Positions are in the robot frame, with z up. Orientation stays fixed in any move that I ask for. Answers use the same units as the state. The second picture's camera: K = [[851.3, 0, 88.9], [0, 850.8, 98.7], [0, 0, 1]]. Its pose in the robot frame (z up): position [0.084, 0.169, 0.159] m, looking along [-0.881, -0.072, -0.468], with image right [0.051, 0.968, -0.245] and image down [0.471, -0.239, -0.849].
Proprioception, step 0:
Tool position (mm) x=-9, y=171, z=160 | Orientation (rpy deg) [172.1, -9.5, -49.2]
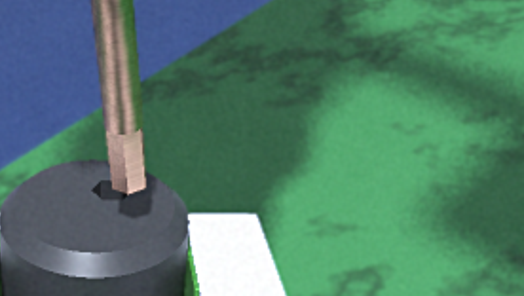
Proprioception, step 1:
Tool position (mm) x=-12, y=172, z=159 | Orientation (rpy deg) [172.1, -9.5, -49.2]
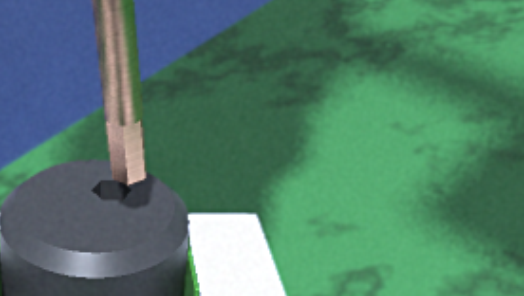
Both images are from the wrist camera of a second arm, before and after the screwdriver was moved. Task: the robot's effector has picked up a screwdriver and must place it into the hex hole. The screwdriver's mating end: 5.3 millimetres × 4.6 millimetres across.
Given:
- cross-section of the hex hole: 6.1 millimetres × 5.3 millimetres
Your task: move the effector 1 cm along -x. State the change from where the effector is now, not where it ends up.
x=-10, y=0, z=0
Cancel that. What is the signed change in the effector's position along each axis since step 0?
x=-3, y=1, z=-1
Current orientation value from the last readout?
[172.1, -9.5, -49.2]
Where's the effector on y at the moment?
172
